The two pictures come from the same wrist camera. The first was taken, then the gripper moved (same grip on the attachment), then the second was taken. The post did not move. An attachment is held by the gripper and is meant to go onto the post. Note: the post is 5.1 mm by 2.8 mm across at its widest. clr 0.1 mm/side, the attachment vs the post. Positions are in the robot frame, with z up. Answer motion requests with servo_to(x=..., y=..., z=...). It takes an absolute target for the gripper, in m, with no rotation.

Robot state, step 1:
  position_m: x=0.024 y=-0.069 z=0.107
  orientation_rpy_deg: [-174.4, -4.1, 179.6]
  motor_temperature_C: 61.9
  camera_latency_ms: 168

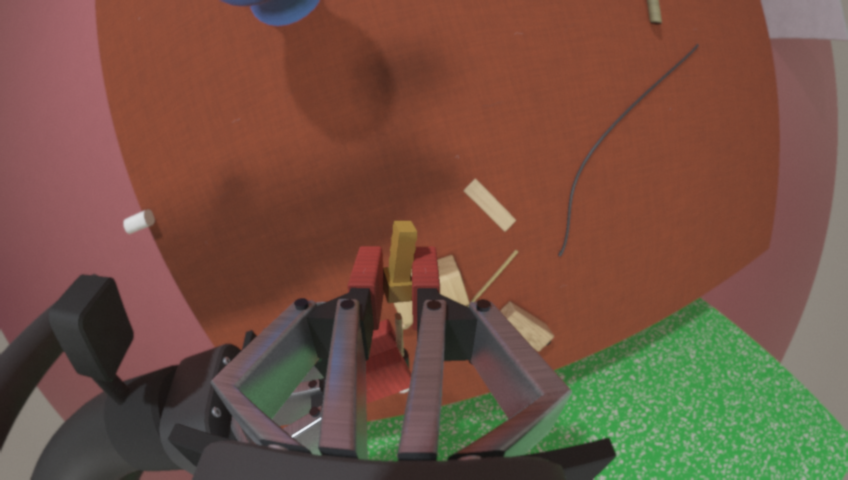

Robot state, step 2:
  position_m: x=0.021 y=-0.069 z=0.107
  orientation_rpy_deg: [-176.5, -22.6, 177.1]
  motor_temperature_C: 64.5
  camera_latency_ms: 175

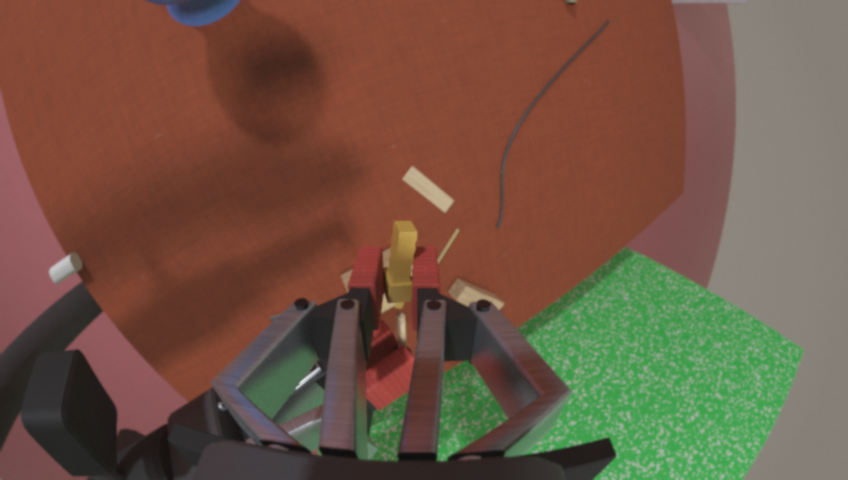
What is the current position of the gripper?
x=0.021 y=-0.069 z=0.107
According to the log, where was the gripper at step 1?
x=0.024 y=-0.069 z=0.107
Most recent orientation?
[-176.5, -22.6, 177.1]
